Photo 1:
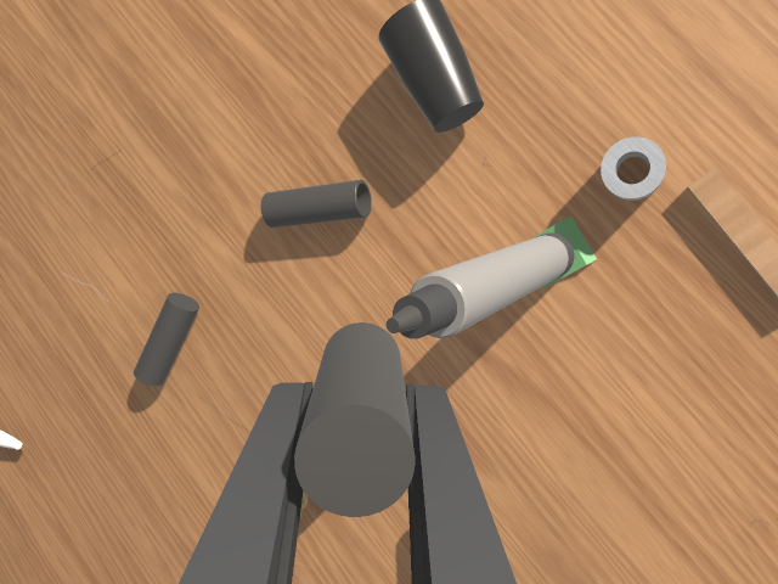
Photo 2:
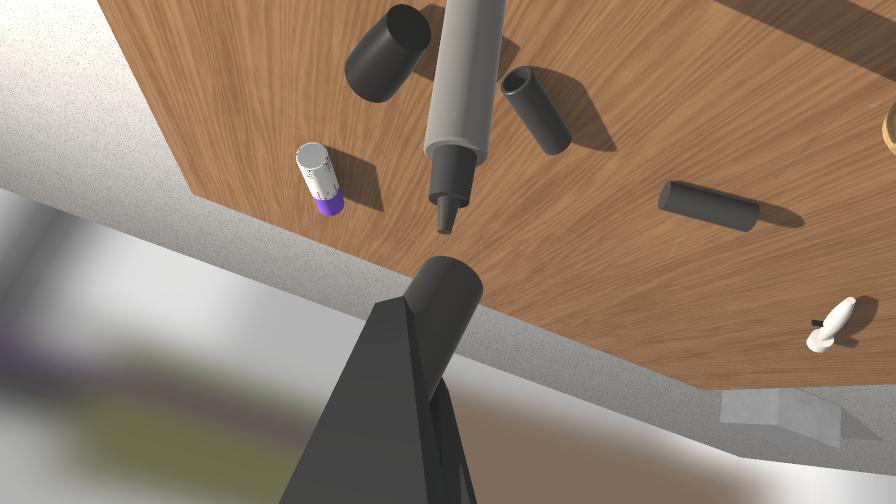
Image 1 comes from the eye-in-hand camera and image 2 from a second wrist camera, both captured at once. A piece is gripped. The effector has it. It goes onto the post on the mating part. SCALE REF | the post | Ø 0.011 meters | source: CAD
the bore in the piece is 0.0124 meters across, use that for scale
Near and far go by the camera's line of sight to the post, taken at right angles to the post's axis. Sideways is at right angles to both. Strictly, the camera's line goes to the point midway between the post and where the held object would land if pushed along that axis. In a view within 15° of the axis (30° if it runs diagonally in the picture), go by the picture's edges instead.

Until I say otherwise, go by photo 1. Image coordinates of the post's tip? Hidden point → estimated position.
(392, 325)
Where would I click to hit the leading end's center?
(361, 359)
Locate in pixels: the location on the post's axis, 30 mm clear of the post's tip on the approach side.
(301, 366)
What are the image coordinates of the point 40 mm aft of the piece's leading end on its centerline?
(355, 448)
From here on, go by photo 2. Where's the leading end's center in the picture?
(452, 281)
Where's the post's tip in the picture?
(444, 232)
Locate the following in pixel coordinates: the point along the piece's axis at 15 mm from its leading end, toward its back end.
(424, 329)
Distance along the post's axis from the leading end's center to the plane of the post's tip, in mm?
12.1 mm
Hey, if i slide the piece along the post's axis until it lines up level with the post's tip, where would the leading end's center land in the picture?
(458, 230)
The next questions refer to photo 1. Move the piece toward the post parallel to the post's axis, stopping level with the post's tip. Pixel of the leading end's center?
(393, 344)
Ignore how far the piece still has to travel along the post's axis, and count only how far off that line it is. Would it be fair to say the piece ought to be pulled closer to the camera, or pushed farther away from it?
pulled
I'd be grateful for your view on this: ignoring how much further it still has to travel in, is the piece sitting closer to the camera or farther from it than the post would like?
farther
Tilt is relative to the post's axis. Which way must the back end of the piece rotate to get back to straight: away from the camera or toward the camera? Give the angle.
Away from the camera, 30°
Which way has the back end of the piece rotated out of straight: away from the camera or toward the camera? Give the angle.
Toward the camera, 30°
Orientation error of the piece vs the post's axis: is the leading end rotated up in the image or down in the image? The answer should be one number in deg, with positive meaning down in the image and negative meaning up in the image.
-14
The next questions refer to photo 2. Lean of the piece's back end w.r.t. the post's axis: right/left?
Left
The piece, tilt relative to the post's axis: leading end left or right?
Right
